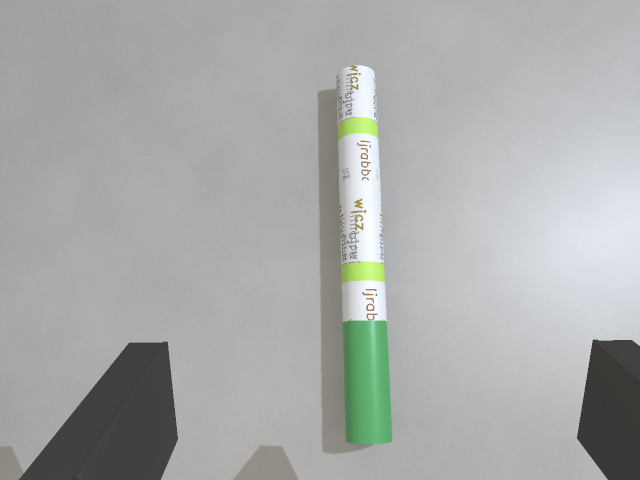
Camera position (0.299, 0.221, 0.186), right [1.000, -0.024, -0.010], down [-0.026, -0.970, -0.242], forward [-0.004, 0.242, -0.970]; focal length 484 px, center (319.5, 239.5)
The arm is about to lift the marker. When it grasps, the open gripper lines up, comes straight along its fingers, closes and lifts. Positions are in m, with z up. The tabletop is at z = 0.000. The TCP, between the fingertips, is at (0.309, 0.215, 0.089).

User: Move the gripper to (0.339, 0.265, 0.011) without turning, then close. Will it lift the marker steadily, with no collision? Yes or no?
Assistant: Yes

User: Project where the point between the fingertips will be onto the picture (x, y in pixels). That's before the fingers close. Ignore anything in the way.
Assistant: (427, 236)

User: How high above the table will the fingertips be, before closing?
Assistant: 0.011 m
